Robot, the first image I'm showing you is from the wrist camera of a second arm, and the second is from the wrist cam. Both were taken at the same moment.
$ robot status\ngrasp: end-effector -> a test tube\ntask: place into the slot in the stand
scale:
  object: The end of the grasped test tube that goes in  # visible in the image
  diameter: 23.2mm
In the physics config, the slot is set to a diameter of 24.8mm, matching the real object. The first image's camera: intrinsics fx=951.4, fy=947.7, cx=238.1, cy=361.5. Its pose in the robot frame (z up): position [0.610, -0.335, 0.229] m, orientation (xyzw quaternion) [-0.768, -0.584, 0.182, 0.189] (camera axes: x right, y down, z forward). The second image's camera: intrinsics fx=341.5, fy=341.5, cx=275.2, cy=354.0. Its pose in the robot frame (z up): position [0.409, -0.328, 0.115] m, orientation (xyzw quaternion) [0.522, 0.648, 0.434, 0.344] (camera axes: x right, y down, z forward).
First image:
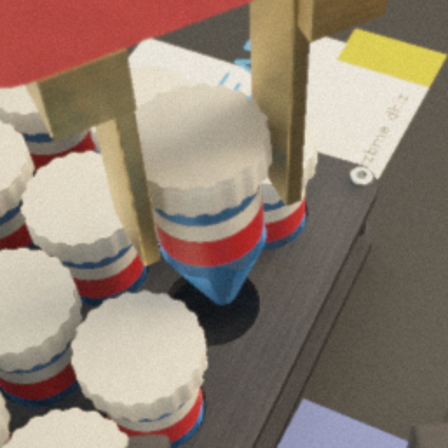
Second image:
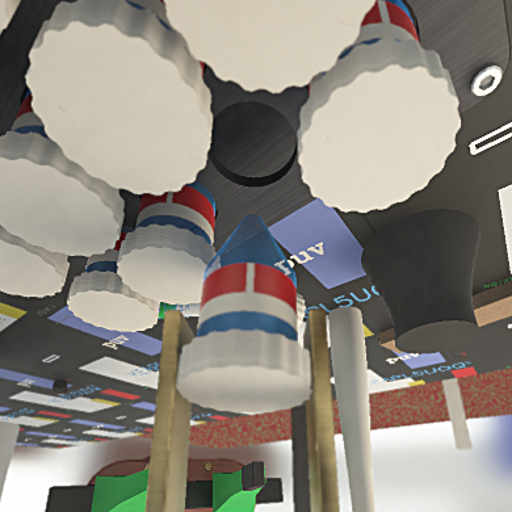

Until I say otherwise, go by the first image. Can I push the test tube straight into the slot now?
No. Swing the test tube's back end 3.3° toward the camera, pivoting on its tip. Shift the test tube 3.1 mm left and 8.9 mm away from the camera. Then push it straight in.
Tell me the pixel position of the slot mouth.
[211, 304]
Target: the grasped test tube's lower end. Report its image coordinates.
[223, 294]
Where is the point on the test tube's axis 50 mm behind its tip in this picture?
[194, 138]
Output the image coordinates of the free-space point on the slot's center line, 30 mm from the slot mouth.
[201, 232]
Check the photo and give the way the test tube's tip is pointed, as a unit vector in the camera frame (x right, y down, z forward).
[0.10, 0.55, 0.83]
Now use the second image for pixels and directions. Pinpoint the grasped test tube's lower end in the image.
[252, 222]
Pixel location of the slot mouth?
[252, 149]
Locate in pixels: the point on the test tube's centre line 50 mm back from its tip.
[245, 389]
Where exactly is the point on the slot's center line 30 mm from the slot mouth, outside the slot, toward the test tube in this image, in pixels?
[249, 235]
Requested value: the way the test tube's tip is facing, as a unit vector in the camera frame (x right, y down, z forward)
[0.00, -0.90, 0.45]
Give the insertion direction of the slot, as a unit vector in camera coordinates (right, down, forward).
[-0.01, -0.92, 0.39]
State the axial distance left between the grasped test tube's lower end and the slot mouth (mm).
16.9 mm
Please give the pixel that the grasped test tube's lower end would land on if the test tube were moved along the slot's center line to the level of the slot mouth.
[253, 179]
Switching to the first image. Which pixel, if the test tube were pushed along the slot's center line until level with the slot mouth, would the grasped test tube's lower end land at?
[228, 332]
